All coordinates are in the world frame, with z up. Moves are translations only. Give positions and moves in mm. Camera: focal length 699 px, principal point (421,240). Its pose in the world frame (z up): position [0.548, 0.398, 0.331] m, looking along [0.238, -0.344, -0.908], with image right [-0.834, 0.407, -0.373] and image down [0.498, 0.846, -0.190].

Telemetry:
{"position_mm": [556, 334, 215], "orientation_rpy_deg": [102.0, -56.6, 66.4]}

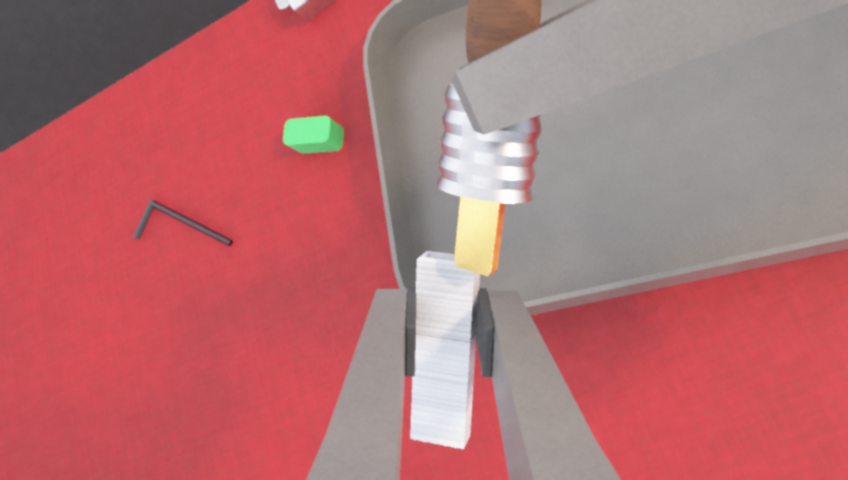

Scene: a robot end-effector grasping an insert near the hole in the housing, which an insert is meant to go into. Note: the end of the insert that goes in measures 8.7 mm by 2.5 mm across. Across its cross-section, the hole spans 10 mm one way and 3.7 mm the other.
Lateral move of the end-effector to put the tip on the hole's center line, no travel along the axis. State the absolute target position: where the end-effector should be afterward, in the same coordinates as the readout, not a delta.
[561, 326, 208]
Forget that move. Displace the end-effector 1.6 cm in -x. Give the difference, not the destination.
[-16, 0, 0]
